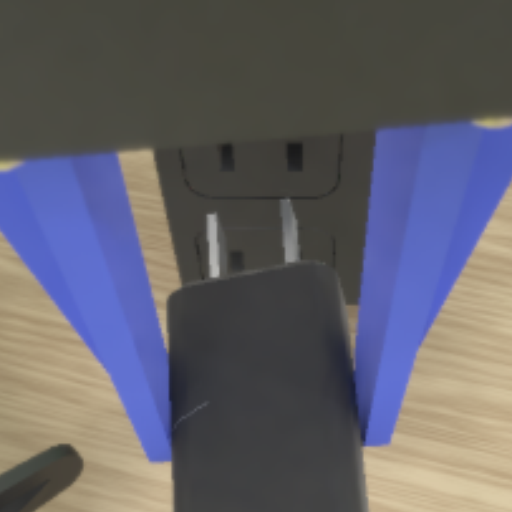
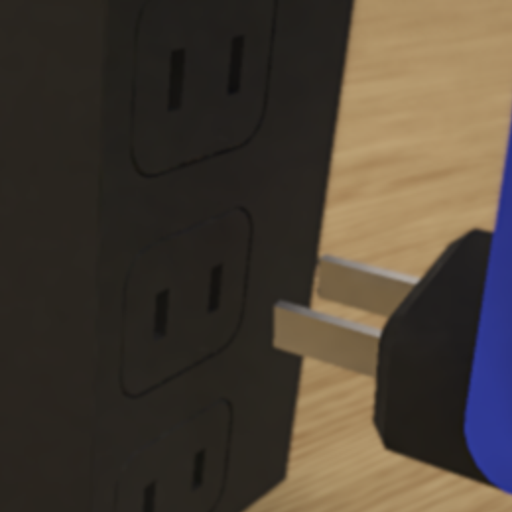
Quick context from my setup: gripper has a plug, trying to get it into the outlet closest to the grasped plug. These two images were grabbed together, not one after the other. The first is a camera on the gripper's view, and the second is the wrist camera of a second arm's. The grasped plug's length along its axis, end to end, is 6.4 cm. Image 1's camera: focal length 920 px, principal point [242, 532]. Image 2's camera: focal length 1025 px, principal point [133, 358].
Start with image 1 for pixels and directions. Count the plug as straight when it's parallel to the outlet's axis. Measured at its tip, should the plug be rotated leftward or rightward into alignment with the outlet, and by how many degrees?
Rightward, 6°
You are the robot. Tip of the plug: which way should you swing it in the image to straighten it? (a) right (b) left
a
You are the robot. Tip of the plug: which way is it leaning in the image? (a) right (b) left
b
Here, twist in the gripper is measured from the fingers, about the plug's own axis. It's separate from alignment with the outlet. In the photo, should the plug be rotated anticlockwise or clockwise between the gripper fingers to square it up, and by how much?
It should be rotated 11° clockwise between the fingers.
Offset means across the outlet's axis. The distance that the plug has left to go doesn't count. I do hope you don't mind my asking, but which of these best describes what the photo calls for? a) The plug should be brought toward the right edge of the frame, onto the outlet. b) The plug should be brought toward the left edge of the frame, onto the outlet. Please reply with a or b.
a
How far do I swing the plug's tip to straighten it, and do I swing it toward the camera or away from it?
2°, toward the camera
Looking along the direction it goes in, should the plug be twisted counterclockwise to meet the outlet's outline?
No.
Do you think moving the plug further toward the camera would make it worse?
Yes
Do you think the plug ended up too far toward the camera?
Yes
